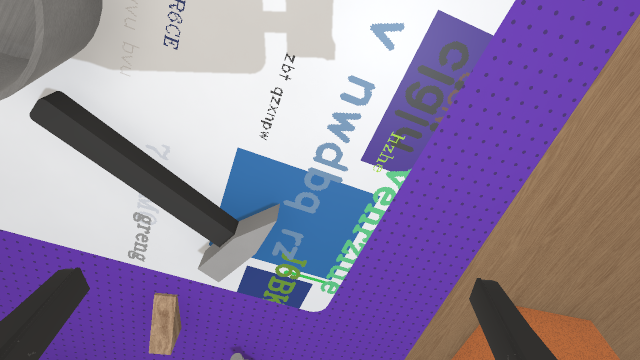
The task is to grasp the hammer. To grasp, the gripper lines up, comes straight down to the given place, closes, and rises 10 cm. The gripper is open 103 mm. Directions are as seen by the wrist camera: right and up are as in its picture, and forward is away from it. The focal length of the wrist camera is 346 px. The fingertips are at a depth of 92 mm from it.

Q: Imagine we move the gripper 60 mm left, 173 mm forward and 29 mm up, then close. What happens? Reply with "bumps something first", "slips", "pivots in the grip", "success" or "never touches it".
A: bumps something first

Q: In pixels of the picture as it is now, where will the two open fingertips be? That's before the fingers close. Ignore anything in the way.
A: (160, 175) and (295, 179)
